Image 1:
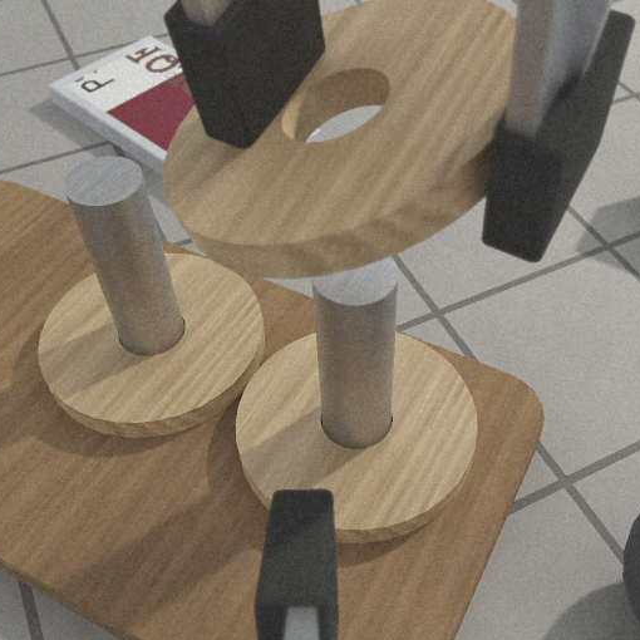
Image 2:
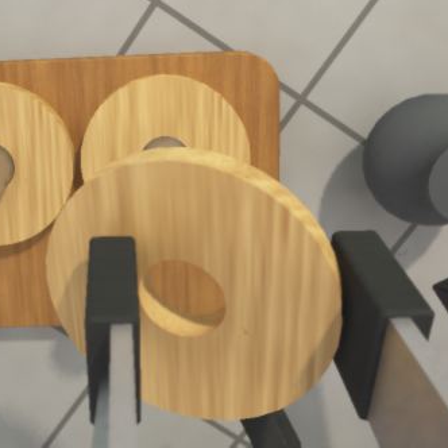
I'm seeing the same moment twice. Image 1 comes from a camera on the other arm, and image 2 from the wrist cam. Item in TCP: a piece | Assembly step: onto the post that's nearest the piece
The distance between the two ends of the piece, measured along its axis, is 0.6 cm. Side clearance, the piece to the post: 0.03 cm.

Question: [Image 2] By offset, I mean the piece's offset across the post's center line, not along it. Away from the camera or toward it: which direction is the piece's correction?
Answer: Toward the camera.

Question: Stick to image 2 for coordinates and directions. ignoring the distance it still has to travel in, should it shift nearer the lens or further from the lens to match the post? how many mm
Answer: nearer the lens, 2.9 mm

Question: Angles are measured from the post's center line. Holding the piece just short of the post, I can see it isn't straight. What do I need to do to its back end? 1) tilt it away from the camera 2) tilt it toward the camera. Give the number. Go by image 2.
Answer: 2

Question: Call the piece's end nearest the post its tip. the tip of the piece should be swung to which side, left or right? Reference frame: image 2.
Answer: left

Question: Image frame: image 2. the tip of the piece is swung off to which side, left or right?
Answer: right

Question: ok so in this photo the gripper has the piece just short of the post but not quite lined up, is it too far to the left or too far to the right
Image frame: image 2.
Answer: too far to the right

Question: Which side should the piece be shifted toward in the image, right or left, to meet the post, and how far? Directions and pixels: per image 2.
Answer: Left, 0.8 mm
